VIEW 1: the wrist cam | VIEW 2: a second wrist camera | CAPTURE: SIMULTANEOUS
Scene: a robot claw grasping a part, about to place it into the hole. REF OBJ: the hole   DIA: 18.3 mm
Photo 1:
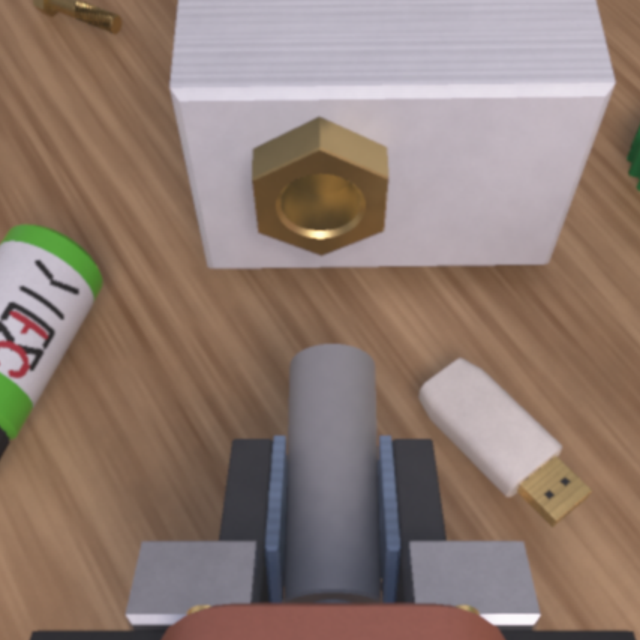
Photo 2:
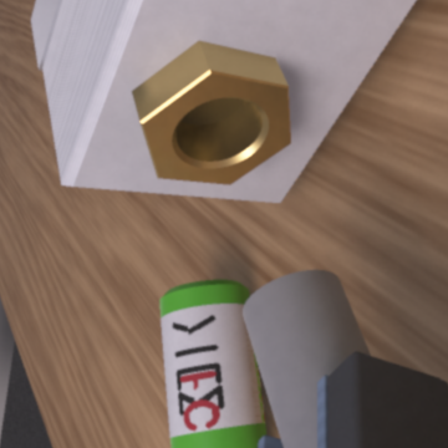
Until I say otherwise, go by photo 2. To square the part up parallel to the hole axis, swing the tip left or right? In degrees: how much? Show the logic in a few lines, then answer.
Tip at (292, 299)
10 mm back along its center line: (310, 350)
If it were straight, that would be at (311, 350)
The difference has a component of 0.5 px left
At about 6.14 px/mm, that's 0.5 / 6.14 = 0.1 mm
Its tail end leans asin(0.1 / 10) = 1° that way, so its tip points right
Answer: Left, 1 degree
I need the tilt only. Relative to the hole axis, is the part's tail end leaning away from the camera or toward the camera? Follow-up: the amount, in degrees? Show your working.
If it were straight, the part would be seen about 62° from end-on
It's seen about 63° from end-on
Its tail end leans 63 - 62 = 1° away from the camera, so its tip points toward the camera
Answer: Away, 1 degree
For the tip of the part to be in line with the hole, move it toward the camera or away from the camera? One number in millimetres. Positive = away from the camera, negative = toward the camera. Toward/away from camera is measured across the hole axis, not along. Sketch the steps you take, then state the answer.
Photo 2: tip at (292, 299), hole at (221, 134)
Photo 1: tip at (332, 367), hole at (320, 207)
Let g be the gap along the axis, d the offset away from photo 2's camera, and s the offset to the right in photo 2
s ≈ 1.9 mm
In photo 2 it looks 30.3 mm out along the axis: 0.73 g + 0.68 d - 0.01 s = 30.3
In photo 1 it looks 1.9 mm across the axis (right is positive): -0.8 d + 0.61 s = 1.9
Solving: g = 42.4 mm, d = -0.9 mm
Answer: 0.9
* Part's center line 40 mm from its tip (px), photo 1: (332, 552)
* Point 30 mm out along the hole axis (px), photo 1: (322, 316)
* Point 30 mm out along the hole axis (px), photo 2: (262, 249)
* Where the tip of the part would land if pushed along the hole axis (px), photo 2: (229, 128)
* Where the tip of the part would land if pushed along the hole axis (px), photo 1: (329, 210)
